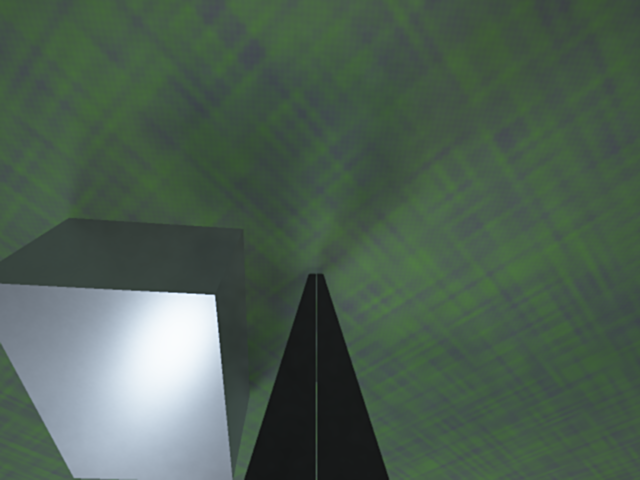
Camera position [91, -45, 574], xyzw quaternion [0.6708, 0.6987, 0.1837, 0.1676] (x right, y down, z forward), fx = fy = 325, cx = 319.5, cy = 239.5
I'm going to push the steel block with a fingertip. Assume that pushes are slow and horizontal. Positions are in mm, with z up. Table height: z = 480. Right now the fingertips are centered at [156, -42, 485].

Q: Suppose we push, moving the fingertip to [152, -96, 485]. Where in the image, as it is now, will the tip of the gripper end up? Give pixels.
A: [151, 267]

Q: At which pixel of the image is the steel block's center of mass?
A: [155, 357]

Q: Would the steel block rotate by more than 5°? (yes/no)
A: yes

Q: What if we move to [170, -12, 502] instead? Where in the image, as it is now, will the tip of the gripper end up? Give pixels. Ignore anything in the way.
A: [409, 353]
